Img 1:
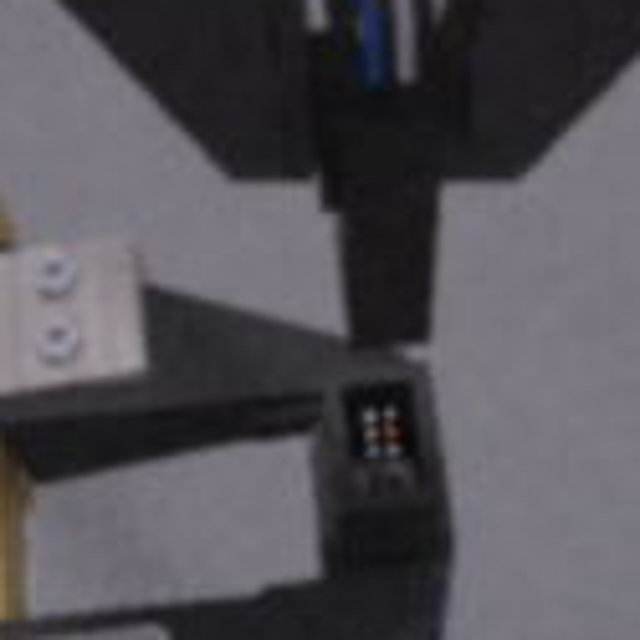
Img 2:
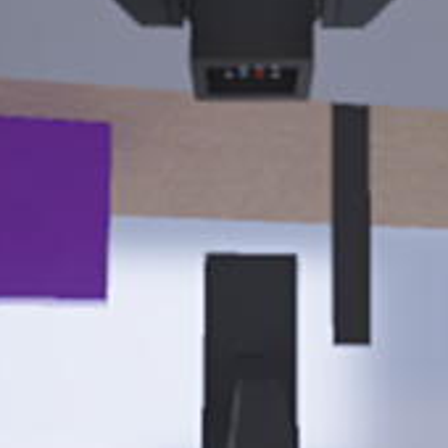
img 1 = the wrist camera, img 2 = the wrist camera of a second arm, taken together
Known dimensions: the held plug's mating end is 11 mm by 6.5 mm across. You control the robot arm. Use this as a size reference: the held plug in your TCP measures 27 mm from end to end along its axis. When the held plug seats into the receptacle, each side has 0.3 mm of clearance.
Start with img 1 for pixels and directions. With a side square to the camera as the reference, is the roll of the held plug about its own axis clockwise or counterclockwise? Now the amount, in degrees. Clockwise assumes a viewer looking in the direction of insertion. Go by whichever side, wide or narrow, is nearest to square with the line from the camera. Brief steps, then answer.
Across its tip, its midline runs from (342, 295) to (422, 287)
Square to the camera, that would run from (341, 291) to (422, 292)
So it's rolled about 7° counterclockwise
Answer: 7 degrees counterclockwise

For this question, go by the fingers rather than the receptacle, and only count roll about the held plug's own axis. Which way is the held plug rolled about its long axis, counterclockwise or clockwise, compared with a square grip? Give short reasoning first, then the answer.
Across its tip, its midline runs from (342, 295) to (422, 287)
Square in the fingers, that would run from (341, 291) to (422, 291)
So it's rolled about 6° counterclockwise
Answer: Counterclockwise

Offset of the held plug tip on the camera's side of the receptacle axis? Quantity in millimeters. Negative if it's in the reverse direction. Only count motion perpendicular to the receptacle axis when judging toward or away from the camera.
0.0

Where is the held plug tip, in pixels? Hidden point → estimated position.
(382, 291)

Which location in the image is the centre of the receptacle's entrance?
(382, 434)

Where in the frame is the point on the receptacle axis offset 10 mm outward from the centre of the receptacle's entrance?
(383, 379)

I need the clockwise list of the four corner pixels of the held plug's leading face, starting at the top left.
(335, 238), (414, 230), (430, 346), (349, 354)

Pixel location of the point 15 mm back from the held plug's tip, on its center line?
(383, 166)

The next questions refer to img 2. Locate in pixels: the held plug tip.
(251, 258)

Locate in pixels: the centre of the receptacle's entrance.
(251, 81)

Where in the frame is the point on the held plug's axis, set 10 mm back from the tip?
(250, 341)

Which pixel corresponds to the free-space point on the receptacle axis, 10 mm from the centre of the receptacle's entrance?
(251, 155)

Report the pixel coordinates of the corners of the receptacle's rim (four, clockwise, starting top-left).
(204, 67), (299, 67), (295, 95), (207, 94)

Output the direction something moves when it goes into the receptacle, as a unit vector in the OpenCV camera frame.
[0.01, -0.98, 0.20]

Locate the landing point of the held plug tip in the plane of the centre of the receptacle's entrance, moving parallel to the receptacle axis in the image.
(252, 80)

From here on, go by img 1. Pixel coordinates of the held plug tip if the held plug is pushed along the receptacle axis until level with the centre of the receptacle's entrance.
(380, 434)
